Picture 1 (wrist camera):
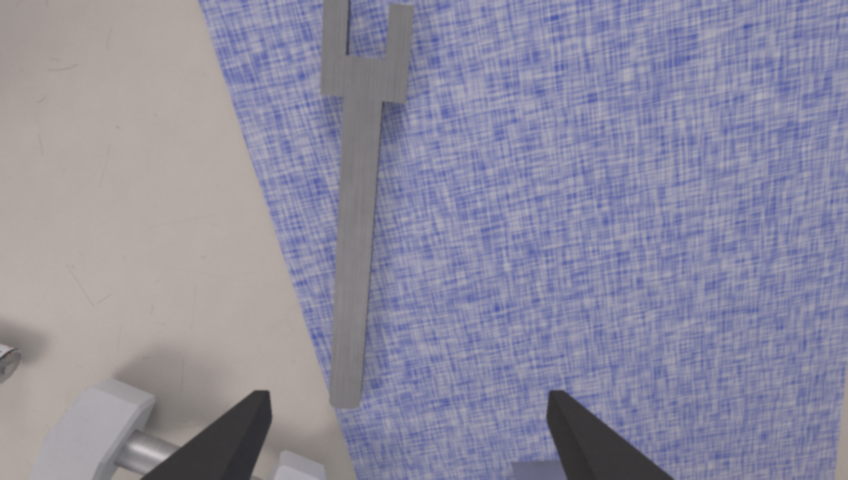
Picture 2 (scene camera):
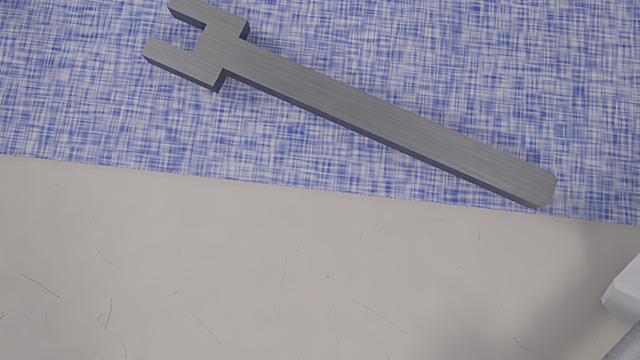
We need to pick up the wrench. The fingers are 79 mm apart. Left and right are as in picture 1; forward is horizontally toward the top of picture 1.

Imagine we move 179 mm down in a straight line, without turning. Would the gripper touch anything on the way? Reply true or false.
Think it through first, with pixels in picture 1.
Path of the gripper's tip: (410, 404) to (412, 223)
Height above the table: 182 mm to 3 mm
After 169 mm, a finger hits the wrench at (349, 220).
Answer: true
